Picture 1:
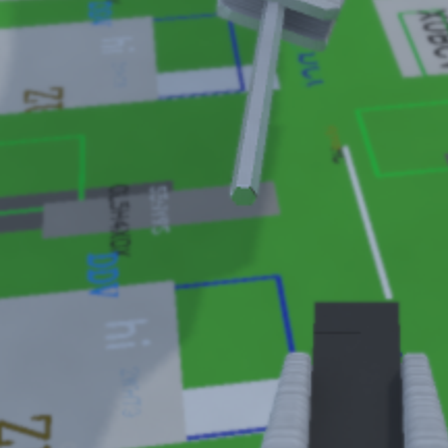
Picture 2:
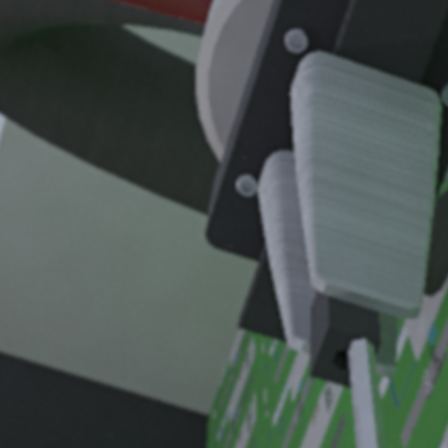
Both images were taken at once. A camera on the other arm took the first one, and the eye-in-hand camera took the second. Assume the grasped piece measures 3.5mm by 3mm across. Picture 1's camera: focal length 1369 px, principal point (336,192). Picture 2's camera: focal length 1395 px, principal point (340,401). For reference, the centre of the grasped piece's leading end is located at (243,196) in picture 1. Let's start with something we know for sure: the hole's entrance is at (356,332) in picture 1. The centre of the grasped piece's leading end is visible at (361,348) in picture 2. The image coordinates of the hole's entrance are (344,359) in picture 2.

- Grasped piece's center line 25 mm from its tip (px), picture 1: (258,100)
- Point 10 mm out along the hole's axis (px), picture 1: (356,277)
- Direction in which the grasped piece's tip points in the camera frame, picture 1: [-0.03, 0.53, -0.85]
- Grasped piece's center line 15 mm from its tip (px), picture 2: (367,407)
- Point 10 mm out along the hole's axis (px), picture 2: (345,392)
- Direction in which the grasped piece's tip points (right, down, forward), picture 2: [-0.04, -0.53, 0.85]
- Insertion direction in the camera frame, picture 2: [-0.01, -0.51, 0.86]
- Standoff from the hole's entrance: 22.6 mm
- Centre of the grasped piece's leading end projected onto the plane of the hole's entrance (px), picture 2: (358,277)
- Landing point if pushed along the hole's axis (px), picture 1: (228,311)
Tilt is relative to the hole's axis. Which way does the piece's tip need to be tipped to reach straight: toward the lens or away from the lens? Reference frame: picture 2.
Away from the lens, by 2°.
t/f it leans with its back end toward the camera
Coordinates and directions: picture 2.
false
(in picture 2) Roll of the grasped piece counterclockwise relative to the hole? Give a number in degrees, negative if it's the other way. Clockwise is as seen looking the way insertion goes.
1
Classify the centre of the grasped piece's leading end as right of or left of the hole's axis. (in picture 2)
Right
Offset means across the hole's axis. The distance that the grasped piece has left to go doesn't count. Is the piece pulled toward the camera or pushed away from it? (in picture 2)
pulled
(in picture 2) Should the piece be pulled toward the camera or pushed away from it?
pushed
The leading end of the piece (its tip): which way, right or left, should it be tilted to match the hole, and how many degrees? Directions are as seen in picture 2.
Right, 2°
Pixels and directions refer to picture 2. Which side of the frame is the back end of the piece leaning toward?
Right
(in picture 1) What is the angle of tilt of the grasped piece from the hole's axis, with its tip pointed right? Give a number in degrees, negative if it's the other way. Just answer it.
-1
